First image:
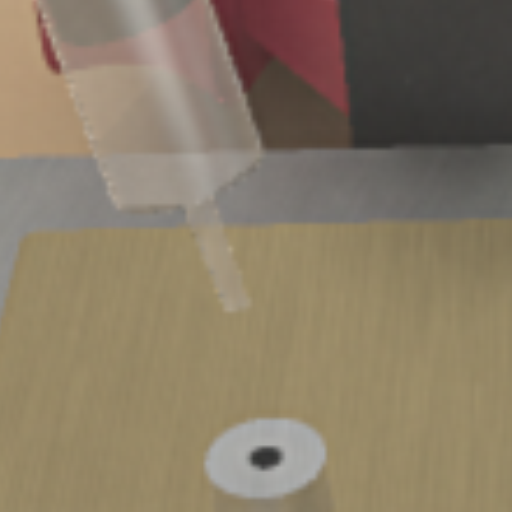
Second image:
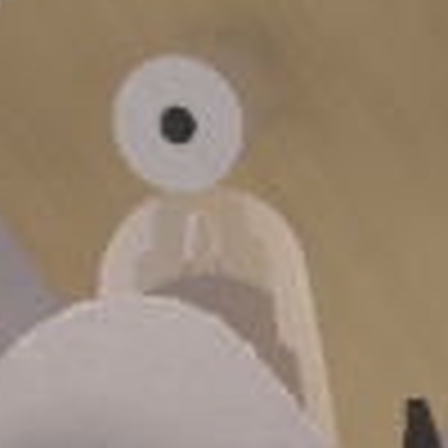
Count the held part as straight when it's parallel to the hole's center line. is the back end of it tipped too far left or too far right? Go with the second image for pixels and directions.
right
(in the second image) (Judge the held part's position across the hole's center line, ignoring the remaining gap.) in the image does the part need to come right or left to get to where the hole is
left
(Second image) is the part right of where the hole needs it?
yes
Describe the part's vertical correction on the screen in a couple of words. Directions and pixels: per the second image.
Move it up
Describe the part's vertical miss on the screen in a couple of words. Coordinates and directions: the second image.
Too far down
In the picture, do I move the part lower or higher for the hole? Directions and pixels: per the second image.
Move it higher in the picture.
